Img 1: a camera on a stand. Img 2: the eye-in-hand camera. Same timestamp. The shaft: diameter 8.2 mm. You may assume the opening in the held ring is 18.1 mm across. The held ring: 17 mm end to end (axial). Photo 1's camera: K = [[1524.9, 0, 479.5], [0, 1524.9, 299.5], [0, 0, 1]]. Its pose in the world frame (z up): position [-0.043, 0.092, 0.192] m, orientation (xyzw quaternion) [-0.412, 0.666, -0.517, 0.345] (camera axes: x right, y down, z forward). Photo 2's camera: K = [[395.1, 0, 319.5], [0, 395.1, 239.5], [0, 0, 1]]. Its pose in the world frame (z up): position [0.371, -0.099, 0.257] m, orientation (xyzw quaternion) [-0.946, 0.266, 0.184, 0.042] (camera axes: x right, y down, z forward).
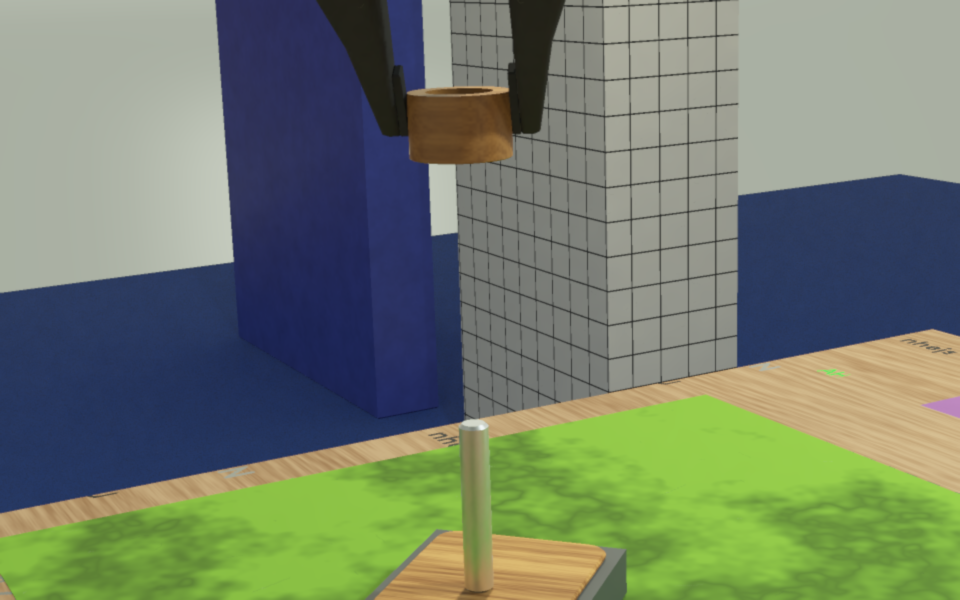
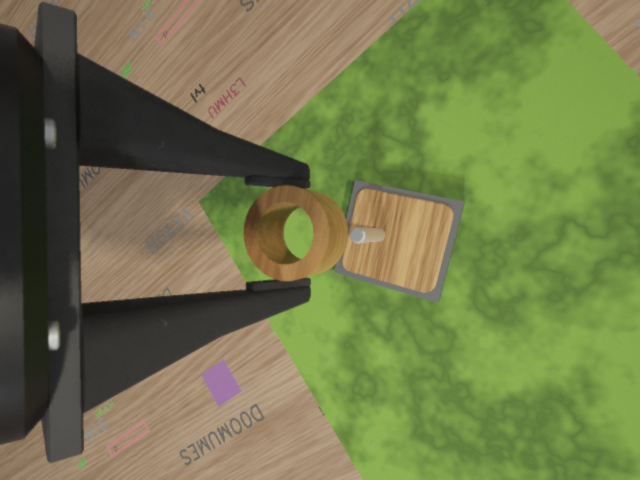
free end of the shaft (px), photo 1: (473, 422)
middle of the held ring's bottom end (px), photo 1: (461, 157)
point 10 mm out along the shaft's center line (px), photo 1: (472, 387)
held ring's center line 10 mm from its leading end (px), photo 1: (460, 119)
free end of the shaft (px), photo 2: (356, 235)
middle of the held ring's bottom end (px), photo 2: (308, 233)
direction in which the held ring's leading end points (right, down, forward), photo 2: [0.37, -0.02, 0.93]
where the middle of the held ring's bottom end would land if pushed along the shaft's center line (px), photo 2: (365, 232)
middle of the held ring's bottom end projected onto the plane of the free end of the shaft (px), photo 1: (470, 417)
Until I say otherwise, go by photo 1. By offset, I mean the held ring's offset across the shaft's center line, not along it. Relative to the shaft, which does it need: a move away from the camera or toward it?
toward
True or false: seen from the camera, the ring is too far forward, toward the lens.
False
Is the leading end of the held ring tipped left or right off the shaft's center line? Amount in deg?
0°
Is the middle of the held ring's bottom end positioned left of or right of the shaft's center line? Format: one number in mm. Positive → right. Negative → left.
-0.7
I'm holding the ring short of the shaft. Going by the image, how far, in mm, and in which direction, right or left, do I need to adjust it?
0.7 mm, right
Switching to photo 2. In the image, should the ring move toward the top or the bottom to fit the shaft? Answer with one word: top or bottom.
bottom
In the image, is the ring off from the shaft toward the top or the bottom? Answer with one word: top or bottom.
top
